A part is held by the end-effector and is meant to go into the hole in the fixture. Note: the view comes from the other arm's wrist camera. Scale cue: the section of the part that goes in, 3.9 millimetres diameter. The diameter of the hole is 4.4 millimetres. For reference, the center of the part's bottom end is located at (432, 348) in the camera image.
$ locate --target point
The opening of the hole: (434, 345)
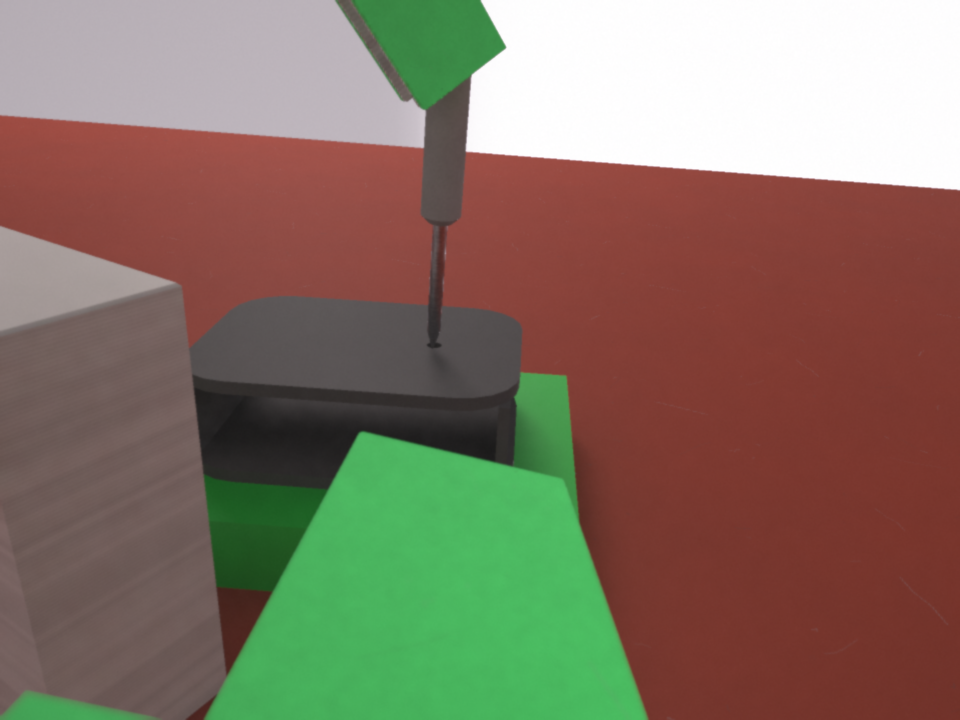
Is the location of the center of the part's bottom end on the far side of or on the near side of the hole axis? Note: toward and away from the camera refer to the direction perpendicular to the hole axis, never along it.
near side

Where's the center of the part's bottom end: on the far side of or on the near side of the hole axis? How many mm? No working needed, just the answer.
near side, 3 mm

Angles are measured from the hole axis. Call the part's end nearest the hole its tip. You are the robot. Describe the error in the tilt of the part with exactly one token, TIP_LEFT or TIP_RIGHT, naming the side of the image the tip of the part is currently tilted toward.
TIP_LEFT

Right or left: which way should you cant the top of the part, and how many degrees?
Left, 2 degrees

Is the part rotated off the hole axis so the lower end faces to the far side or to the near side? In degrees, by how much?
far side, 5 deg

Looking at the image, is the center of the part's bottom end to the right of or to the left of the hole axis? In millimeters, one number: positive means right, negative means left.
0
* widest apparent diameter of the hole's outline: 15 px
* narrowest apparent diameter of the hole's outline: 6 px
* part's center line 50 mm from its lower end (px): (443, 173)
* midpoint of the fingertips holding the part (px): (451, 75)
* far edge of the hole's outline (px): (434, 342)
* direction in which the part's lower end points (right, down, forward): [-0.08, 0.87, 0.48]

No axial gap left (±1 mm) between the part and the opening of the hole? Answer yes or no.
yes
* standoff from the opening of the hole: 0 mm
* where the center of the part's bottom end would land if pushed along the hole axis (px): (432, 348)
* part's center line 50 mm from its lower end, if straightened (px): (436, 169)
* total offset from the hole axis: 3 mm
